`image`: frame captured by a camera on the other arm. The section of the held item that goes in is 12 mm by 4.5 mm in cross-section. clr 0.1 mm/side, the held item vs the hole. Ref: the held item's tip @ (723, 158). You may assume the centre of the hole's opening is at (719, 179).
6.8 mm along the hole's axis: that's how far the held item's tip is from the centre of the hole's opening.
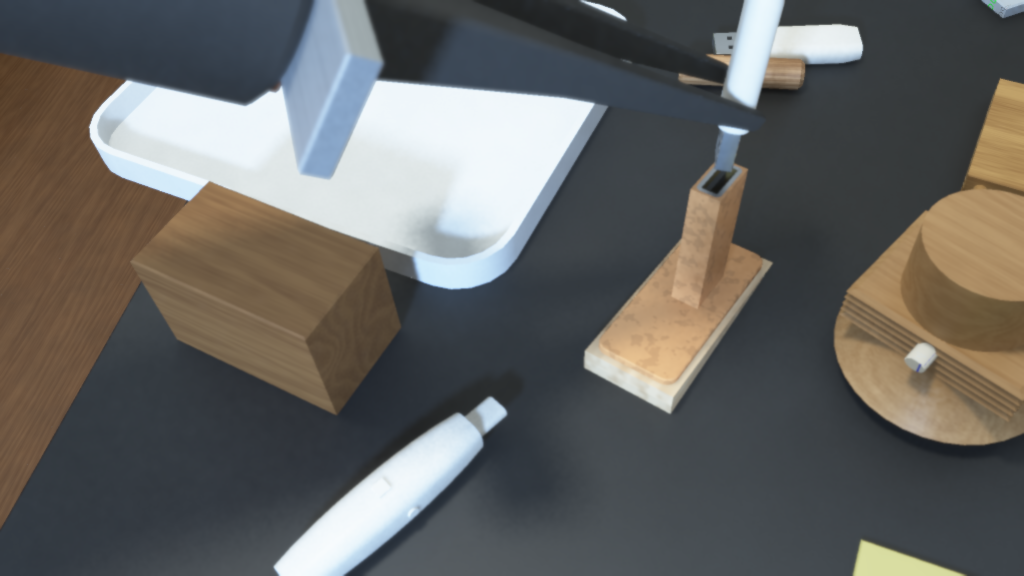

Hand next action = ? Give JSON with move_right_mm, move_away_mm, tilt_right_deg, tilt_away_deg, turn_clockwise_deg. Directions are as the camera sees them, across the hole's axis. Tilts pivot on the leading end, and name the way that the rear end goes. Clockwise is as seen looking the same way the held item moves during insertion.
{"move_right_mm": 0.0, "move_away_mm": 0.0, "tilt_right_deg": -2, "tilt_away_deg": -6, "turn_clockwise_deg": 24}
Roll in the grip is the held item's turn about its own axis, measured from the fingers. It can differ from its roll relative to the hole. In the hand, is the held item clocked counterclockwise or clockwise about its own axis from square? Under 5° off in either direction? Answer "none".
Clockwise
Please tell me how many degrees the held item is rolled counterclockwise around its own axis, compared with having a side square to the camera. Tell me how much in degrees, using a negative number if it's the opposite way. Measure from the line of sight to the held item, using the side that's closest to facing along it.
6
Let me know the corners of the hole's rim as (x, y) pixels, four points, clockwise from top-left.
(722, 163), (738, 170), (717, 194), (700, 187)
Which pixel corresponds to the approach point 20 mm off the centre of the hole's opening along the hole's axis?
(732, 116)
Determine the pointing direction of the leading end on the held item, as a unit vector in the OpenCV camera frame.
[-0.07, 0.75, 0.66]
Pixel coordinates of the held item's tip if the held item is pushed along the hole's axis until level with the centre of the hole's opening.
(719, 178)
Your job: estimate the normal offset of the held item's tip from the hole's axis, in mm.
0.0 mm
